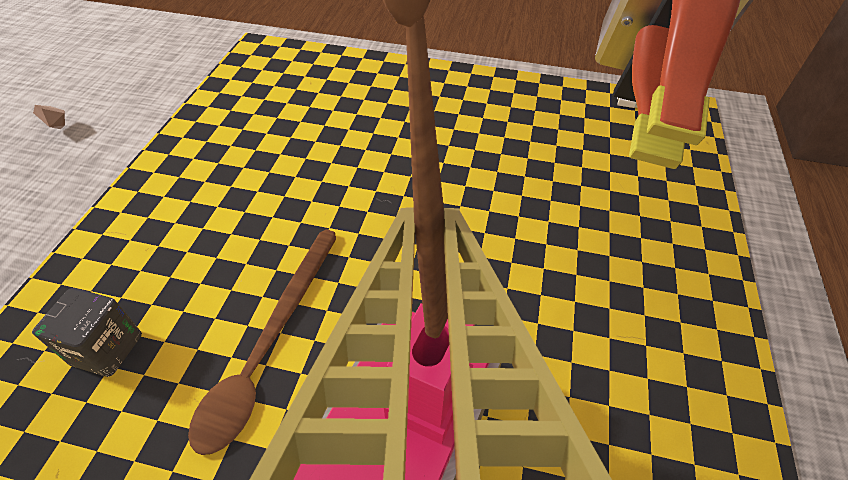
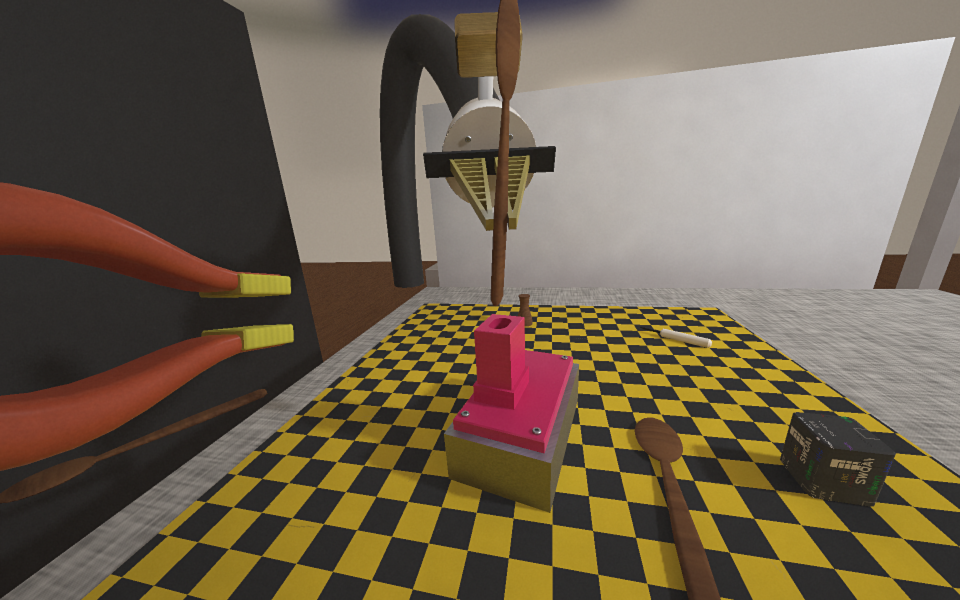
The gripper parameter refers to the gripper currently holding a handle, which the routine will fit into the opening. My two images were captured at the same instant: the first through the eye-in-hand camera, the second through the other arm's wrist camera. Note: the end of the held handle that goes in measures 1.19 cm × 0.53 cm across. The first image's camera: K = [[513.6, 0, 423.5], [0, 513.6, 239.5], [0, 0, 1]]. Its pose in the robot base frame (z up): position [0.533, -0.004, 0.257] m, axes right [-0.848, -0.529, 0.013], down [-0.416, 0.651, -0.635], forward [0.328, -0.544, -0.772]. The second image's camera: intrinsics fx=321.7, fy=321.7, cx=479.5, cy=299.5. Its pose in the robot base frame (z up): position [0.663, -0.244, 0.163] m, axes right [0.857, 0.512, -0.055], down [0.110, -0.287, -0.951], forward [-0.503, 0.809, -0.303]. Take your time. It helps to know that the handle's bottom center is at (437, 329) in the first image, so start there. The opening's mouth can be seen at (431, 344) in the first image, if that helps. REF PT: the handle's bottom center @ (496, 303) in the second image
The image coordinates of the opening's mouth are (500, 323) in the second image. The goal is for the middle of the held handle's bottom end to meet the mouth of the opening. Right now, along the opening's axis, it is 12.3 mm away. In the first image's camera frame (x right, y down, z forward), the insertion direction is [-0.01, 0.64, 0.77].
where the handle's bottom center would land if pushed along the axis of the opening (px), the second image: (497, 322)
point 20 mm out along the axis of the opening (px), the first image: (433, 315)
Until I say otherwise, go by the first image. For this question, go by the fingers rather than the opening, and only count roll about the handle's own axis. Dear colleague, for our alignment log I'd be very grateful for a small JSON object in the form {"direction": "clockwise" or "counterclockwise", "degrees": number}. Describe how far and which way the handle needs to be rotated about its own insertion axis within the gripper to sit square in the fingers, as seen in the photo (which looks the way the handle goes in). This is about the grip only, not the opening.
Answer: {"direction": "counterclockwise", "degrees": 24}
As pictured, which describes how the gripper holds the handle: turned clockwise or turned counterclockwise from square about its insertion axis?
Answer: It's held turned clockwise from square.
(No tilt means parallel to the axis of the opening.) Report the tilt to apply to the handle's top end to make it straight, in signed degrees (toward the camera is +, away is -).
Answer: +6°
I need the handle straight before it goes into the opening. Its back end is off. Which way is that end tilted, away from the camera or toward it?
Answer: Away from the camera.
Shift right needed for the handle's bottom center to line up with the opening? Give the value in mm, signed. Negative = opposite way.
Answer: -2
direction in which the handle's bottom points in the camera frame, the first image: [0.06, 0.71, 0.70]
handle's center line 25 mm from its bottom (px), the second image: (498, 263)
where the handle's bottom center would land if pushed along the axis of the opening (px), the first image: (436, 346)
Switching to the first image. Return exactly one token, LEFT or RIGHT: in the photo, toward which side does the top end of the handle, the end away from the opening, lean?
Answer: LEFT
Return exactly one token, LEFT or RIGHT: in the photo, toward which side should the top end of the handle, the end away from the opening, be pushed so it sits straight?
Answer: RIGHT
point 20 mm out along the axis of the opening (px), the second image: (498, 291)
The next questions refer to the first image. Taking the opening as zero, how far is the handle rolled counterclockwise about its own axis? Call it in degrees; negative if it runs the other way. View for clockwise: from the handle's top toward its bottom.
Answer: 0
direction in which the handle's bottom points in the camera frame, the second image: [-0.02, 0.92, 0.40]
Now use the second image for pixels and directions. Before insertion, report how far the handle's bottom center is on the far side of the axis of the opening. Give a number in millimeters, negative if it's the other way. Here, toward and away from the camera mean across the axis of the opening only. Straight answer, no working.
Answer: +1
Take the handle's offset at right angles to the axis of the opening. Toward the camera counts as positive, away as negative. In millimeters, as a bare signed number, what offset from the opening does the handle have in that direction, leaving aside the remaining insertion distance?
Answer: -1
